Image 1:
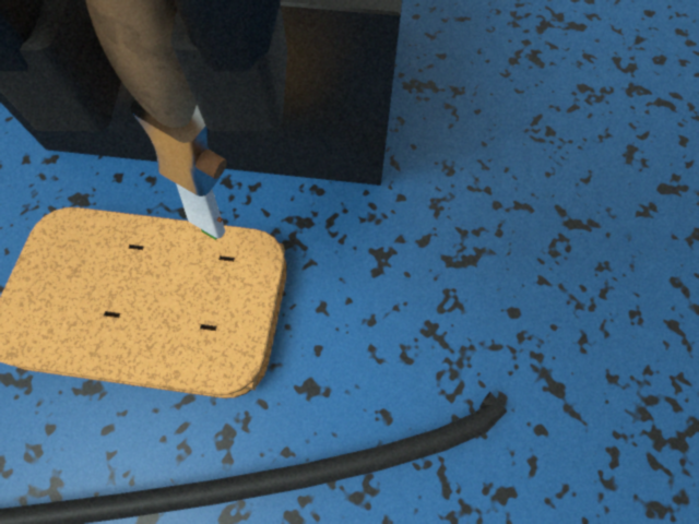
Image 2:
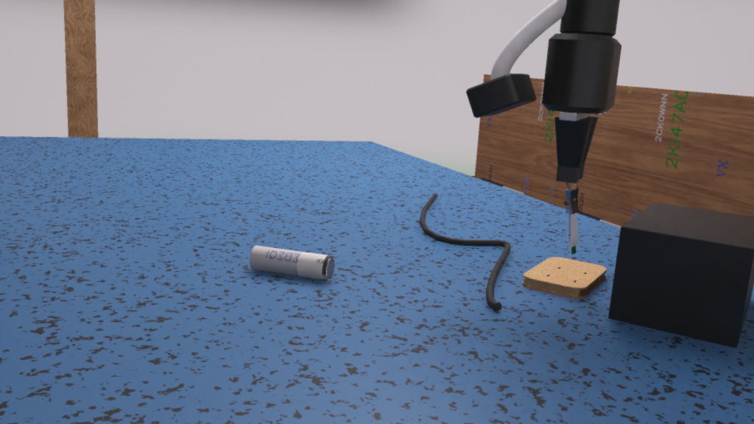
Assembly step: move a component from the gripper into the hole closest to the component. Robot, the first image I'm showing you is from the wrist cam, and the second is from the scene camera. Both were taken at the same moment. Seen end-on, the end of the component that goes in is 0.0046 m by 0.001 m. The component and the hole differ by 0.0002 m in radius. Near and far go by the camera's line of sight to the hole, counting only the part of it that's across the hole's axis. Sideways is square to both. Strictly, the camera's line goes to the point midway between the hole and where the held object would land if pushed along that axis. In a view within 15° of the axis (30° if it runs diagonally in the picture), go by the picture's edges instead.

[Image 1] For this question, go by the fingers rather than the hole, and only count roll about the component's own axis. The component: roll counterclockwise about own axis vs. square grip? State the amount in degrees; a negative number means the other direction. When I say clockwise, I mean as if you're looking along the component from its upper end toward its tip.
-29
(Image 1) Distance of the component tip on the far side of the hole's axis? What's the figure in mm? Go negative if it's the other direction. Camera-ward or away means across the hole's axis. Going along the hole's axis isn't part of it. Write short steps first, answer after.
Image 1: tip at (210, 234), hole at (226, 258)
Image 2: tip at (573, 253), hole at (575, 281)
Let g be the gap along the axis, d the offset away from image 1's camera, and s the offset to the right in image 1
s ≈ -0.6 mm
In image 1 it looks 8.0 mm out along the axis: 0.47 g + 0.88 d = 8.0
In image 2 it looks 23.1 mm out along the axis: 0.96 g + 0.12 d - 0.25 s = 23.1
Solving: g = 24.4 mm, d = -3.9 mm
Answer: -3.9
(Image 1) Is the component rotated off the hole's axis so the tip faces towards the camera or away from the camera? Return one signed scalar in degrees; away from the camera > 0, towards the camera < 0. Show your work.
If it were straight, the component would be seen about 32° from end-on
It's seen about 21° from end-on
Its upper end leans 32 - 21 = 11° towards the camera, so its tip points away from the camera
Answer: 11
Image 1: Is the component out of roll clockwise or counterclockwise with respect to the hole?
Clockwise
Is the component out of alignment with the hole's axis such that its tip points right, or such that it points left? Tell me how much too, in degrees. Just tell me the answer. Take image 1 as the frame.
Left, 5°
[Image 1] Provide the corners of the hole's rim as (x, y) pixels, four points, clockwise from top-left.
(219, 255), (234, 257), (233, 261), (218, 259)
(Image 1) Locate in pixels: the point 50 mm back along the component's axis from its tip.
(178, 138)
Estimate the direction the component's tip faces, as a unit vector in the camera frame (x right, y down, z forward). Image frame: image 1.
[-0.17, 0.29, 0.94]
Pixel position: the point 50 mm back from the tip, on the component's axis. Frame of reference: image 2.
(572, 197)
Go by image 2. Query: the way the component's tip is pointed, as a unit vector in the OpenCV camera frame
[0.12, 0.94, 0.32]
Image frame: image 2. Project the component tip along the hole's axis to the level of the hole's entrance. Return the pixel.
(570, 281)
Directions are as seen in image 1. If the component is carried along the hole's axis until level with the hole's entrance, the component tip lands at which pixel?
(230, 268)
